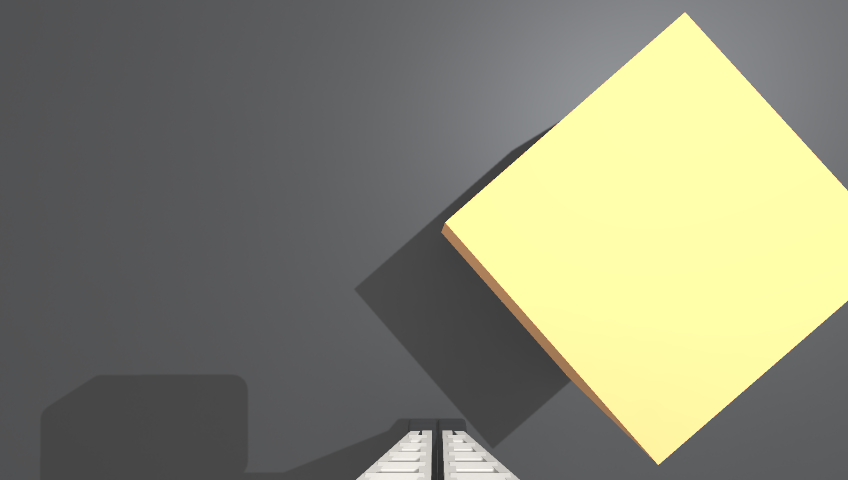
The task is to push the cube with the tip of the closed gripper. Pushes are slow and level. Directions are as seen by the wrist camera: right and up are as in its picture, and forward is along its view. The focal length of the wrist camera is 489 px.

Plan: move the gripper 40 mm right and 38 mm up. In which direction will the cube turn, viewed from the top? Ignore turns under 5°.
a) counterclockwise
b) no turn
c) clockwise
a
